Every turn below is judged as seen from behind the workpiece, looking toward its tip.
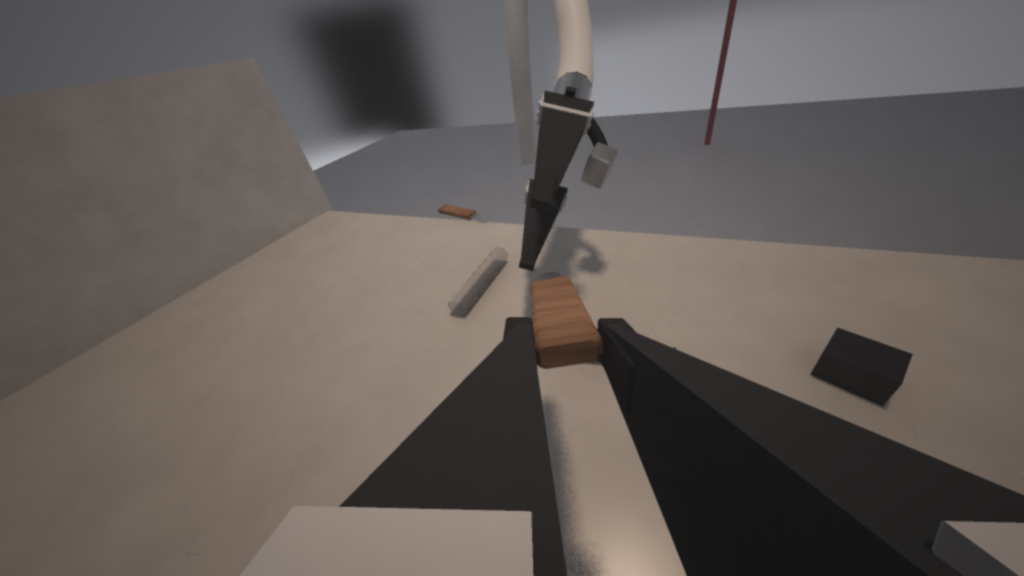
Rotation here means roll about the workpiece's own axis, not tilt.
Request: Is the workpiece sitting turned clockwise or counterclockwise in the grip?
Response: counterclockwise

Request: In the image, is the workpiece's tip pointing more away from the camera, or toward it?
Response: away
